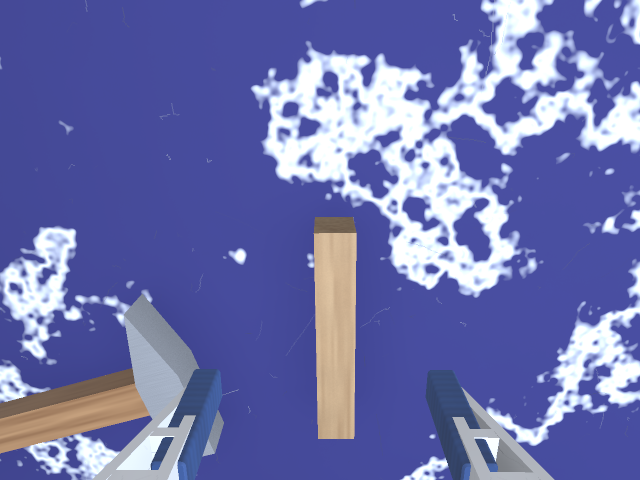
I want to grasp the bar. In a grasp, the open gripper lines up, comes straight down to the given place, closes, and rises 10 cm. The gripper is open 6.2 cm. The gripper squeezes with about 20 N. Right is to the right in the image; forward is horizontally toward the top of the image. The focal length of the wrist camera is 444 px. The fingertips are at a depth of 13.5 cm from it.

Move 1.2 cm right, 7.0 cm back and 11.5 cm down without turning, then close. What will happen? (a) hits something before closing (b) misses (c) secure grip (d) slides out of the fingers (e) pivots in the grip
c

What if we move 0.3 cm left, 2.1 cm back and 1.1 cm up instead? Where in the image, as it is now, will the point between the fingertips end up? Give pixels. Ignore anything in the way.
(313, 468)

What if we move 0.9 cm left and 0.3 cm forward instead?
(294, 376)
